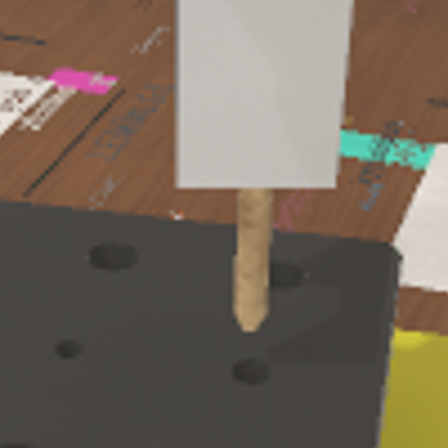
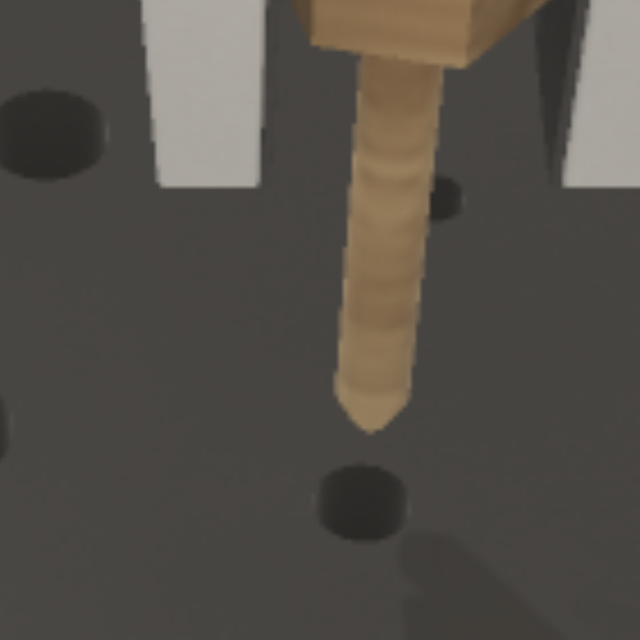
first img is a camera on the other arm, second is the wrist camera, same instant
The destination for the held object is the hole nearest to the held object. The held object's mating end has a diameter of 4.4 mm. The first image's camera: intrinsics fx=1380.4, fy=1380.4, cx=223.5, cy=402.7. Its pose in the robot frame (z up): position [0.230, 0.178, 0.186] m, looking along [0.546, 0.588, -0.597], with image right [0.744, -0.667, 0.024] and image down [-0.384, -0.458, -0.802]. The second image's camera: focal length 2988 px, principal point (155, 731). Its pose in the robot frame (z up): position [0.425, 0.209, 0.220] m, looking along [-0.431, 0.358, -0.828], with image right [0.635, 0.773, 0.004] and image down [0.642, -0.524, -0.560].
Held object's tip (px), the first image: (249, 327)
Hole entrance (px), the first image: (251, 371)
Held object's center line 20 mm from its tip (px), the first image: (255, 201)
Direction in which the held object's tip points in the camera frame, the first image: [-0.03, 0.80, 0.60]
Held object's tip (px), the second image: (370, 419)
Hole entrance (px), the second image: (362, 503)
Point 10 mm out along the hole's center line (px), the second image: (372, 399)
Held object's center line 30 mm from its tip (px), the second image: (403, 49)
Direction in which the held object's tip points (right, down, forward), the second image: [0.00, 0.56, 0.83]
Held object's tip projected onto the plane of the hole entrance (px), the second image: (362, 495)
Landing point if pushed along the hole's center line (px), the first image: (247, 371)
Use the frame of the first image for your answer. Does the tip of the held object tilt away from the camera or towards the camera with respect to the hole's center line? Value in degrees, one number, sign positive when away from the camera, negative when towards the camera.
0
